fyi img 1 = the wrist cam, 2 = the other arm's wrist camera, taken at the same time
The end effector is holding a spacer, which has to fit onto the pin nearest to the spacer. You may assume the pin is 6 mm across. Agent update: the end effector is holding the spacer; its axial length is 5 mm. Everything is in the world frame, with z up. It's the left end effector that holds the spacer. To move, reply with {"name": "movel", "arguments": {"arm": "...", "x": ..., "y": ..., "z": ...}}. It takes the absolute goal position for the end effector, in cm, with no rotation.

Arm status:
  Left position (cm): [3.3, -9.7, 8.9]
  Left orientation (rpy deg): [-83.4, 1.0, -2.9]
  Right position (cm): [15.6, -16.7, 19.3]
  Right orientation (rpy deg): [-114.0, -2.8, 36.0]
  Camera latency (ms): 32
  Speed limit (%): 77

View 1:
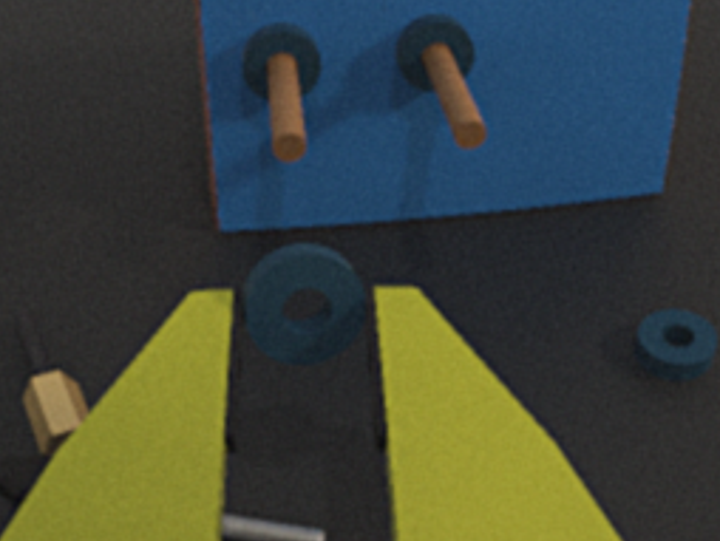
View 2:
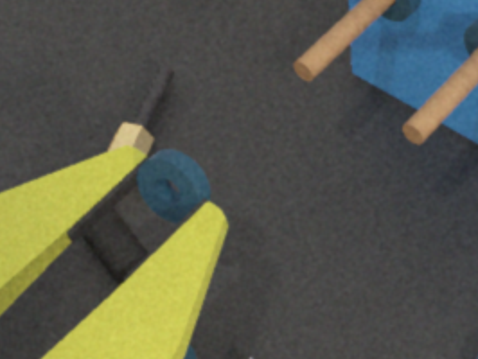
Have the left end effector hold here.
{"name": "movel", "arguments": {"arm": "left", "x": 3.3, "y": -9.7, "z": 8.9}}
